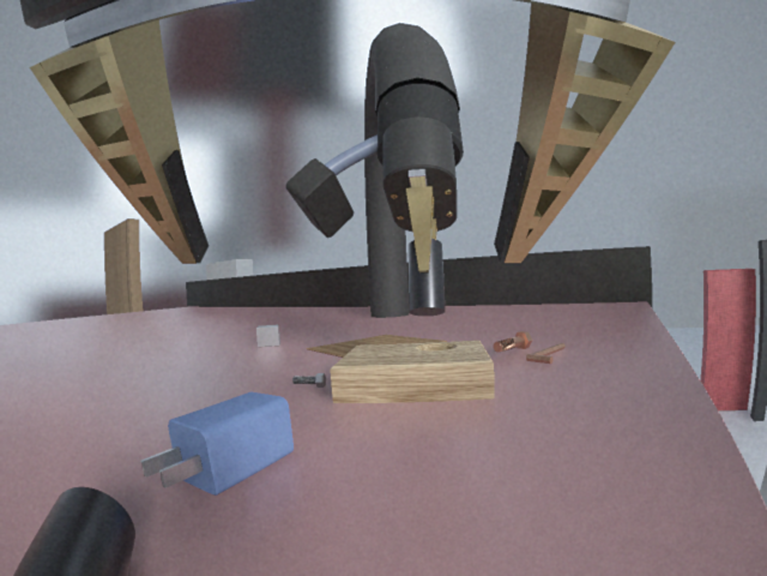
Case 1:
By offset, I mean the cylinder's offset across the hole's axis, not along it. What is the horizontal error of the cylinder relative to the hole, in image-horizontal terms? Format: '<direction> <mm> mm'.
left 5.4 mm
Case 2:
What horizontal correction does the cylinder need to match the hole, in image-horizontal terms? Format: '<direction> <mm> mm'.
right 5.4 mm
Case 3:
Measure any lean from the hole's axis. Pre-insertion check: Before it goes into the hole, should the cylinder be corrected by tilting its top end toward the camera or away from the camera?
Its top end should be tilted 20° toward the camera.
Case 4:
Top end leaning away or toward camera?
away
